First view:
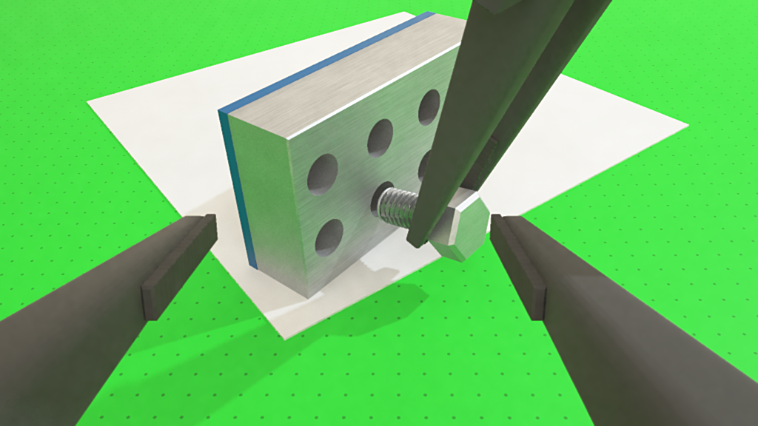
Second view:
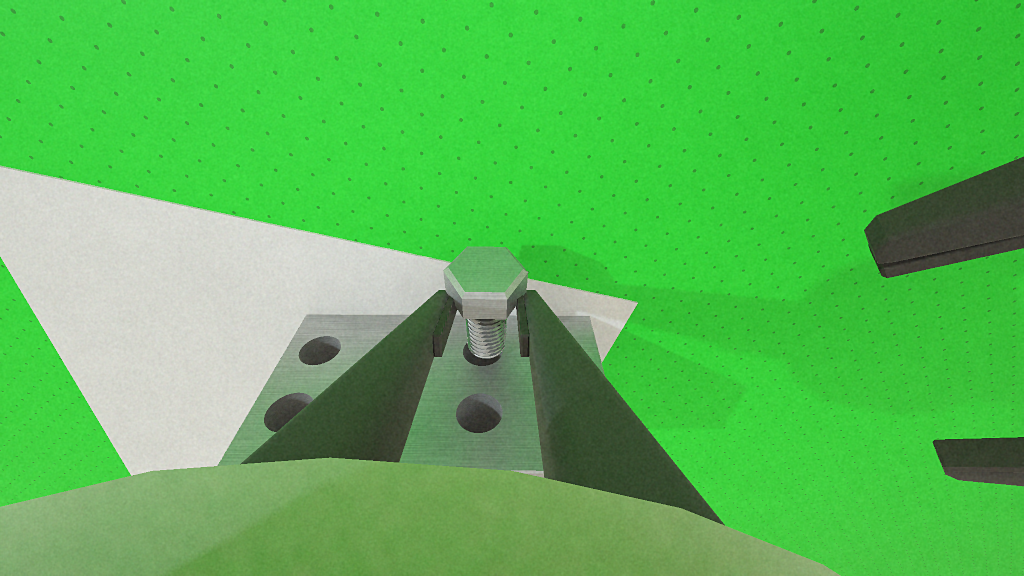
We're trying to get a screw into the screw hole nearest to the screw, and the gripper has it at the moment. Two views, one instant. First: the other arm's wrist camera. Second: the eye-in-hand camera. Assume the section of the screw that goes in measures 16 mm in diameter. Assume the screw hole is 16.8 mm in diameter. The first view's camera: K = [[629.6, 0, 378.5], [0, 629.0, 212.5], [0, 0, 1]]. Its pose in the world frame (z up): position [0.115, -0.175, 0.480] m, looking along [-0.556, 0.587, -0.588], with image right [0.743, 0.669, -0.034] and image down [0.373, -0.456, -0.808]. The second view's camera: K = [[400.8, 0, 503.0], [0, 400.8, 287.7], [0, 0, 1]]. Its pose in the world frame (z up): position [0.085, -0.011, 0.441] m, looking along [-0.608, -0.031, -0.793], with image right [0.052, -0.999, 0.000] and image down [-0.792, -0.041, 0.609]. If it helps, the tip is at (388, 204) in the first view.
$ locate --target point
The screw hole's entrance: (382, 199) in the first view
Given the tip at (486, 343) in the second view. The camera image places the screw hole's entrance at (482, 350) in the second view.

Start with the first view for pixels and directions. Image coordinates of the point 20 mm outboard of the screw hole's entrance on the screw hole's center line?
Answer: (419, 215)
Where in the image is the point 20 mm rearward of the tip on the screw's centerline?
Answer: (424, 214)
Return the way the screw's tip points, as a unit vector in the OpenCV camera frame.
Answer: [-0.74, -0.22, 0.63]
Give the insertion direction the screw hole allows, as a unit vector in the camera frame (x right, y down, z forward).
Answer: [-0.77, -0.35, 0.53]
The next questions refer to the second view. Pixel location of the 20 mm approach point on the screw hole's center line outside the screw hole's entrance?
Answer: (481, 315)
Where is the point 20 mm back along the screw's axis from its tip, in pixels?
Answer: (486, 313)
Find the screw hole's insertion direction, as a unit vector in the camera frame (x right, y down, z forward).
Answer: [-0.01, 0.79, 0.61]
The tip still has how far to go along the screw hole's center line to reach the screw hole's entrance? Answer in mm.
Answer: 4.4 mm
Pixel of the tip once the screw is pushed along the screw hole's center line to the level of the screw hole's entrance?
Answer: (486, 350)
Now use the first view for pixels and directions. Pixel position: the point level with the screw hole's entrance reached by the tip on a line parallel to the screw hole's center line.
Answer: (380, 201)
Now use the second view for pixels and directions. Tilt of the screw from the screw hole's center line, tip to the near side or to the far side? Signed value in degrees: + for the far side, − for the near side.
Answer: 10
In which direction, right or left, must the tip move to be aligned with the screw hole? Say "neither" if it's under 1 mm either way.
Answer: left
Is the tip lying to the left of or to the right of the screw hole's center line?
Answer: right
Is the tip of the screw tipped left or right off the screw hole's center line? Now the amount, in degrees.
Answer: 0°
